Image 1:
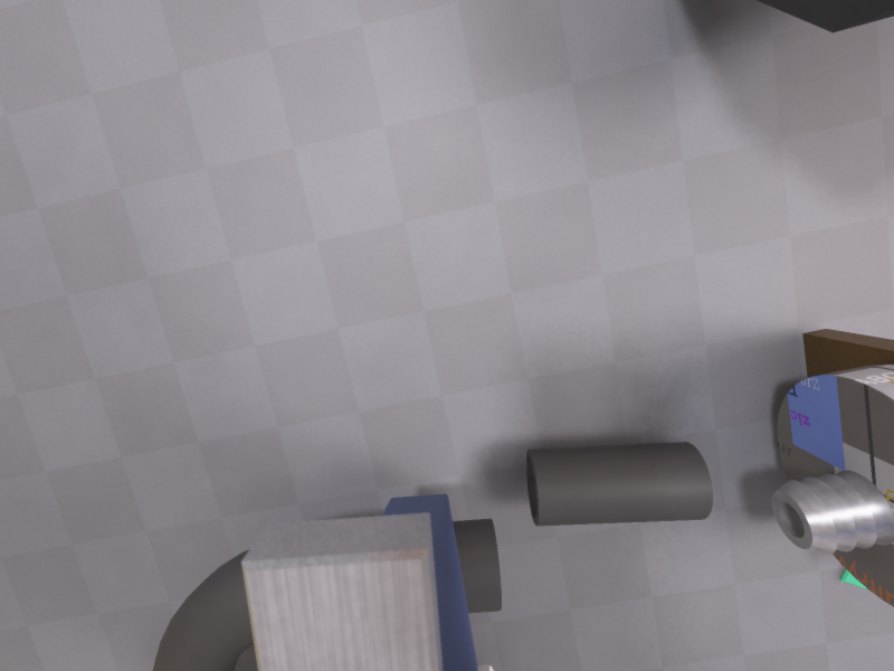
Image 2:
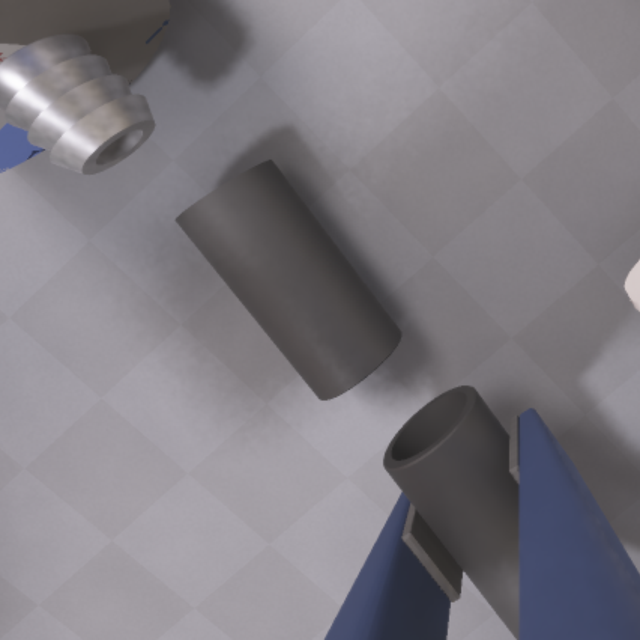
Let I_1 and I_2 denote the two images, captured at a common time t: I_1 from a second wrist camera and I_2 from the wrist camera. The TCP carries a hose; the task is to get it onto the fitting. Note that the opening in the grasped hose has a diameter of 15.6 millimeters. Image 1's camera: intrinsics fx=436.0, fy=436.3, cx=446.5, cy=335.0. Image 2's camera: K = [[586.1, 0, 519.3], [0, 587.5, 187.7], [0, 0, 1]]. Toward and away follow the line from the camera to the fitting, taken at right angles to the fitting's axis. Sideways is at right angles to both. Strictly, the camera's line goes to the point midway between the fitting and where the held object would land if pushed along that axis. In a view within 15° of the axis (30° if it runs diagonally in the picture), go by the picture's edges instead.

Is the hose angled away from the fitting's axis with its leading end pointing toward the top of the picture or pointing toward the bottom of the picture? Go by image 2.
Up

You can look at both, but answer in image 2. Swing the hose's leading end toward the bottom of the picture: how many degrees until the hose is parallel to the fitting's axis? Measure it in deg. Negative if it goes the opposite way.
9

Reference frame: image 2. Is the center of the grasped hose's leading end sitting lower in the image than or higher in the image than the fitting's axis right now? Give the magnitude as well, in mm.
Higher, 1 mm

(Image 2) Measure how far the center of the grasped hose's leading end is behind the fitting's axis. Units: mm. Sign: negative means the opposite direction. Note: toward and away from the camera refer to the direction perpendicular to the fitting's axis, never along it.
3
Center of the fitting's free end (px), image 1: [790, 519]
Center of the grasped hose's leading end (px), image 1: [496, 562]
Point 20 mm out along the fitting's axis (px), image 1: [697, 536]
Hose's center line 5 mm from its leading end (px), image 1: [475, 564]
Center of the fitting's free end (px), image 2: [120, 147]
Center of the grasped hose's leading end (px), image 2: [429, 424]
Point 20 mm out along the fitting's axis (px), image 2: [221, 242]
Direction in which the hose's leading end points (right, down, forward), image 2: [-0.56, -0.82, -0.13]
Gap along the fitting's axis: 65 mm
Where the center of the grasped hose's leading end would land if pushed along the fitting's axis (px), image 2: [132, 145]
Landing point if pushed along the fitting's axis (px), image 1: [780, 511]

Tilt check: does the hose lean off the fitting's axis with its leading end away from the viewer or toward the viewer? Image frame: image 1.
Away
